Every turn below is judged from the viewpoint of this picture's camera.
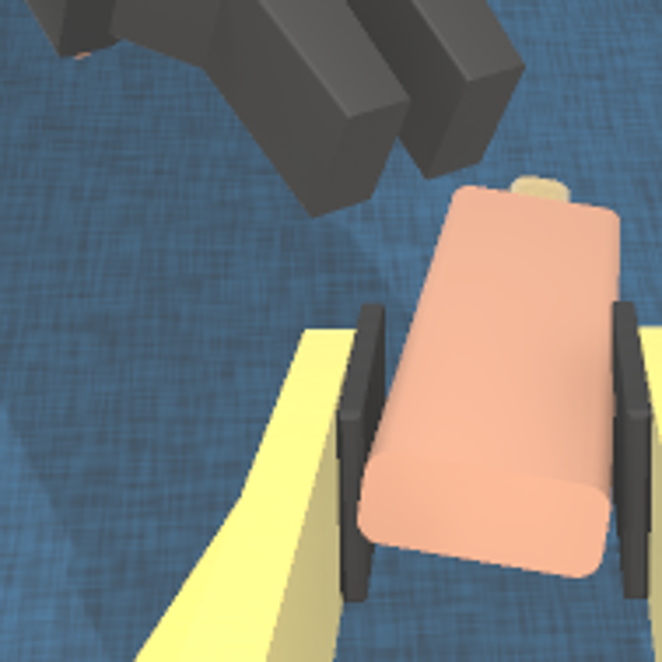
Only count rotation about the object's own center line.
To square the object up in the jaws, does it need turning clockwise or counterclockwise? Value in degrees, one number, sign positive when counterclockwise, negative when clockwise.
9.0
